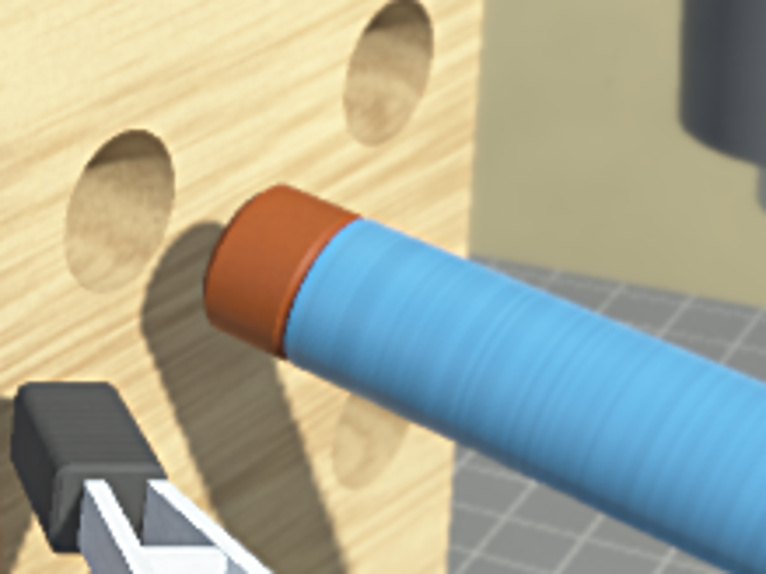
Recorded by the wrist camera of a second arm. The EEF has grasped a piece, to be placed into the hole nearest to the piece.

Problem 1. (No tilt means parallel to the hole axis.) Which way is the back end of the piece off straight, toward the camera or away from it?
Away from the camera, by 9°.
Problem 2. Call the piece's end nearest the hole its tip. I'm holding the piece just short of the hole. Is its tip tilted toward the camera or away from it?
Toward the camera.
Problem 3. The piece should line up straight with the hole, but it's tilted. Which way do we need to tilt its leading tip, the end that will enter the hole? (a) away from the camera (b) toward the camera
a
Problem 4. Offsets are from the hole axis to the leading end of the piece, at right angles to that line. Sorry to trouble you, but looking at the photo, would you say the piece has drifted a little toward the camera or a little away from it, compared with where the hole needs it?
away
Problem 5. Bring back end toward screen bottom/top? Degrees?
Toward screen top, 7°
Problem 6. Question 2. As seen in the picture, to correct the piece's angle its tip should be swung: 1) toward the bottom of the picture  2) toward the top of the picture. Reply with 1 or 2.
1
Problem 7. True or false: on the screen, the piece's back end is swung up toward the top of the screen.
False
